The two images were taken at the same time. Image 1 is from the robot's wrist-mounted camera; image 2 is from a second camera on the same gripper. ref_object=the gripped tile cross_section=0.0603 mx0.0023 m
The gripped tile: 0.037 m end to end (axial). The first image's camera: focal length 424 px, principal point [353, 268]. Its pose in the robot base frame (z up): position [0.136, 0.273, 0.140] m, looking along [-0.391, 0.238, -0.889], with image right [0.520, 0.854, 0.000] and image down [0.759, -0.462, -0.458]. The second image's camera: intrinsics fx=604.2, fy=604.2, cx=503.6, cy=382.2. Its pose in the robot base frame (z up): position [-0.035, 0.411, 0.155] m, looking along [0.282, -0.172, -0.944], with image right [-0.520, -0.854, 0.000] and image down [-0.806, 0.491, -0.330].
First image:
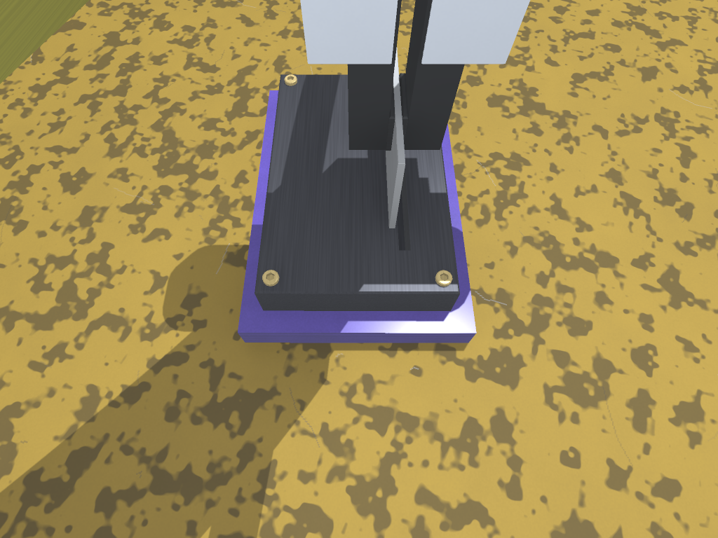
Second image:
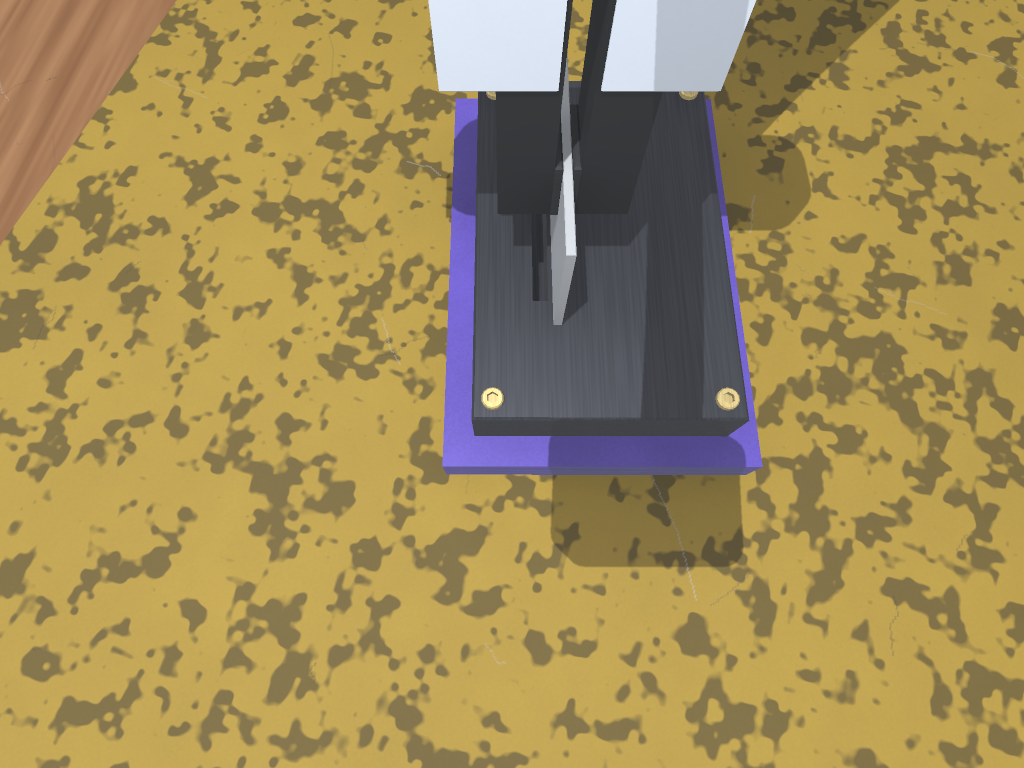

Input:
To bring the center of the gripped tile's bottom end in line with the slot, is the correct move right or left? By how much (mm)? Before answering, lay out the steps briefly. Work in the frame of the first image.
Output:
Bottom at [388, 166], slot at [400, 183]
Gap along the axis ≈ 0.1 mm
Pushed straight in, it lands at [388, 167]
Its miss has a component of 13.9 px left
Scale that way ≈ 2.45 px/mm
Offset = 13.9 / 2.45 = 5.7 mm
Answer: Right, 5.7 mm
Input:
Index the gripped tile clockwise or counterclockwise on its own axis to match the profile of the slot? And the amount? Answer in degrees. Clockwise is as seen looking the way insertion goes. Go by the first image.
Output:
0°
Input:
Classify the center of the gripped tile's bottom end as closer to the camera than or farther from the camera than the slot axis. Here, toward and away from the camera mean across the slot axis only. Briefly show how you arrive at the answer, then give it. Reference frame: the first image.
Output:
The first image: bottom at [388, 166], slot at [400, 183]
The second image: bottom at [554, 230], slot at [538, 206]
Let g be the gap along the axis, d the offset away from the first image's camera, and s the offset to the right in the first image
s ≈ -5.7 mm
In the first image it looks 6.0 mm out along the axis: 0.63 g + 0.78 d + 0.02 s = 6.0
In the second image it looks -6.4 mm out along the axis: 0.58 g - 0.81 d + 0.04 s = -6.4
Solving: g = 0.1 mm, d = 7.7 mm
Answer: Farther
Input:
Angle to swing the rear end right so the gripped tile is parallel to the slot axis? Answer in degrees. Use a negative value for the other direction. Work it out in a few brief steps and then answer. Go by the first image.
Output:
Bottom at [388, 166]
30 mm back along its center line: [395, 109]
If it were straight, that would be at [395, 109]
The difference has a component of 0.0 px left
At about 2.85 px/mm, that's 0.0 / 2.85 = 0.0 mm
Its rear end leans asin(0.0 / 30) = 0° that way
Answer: 0
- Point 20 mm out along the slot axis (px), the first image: [406, 148]
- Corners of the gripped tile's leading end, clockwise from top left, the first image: [383, 114], [389, 114], [395, 227], [388, 227]
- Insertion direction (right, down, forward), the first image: [0.00, 0.46, 0.89]
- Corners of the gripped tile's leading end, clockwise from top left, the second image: [548, 147], [555, 147], [561, 324], [553, 324]
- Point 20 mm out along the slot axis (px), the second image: [542, 161]
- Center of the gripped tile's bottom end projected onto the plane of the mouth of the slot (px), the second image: [554, 231]
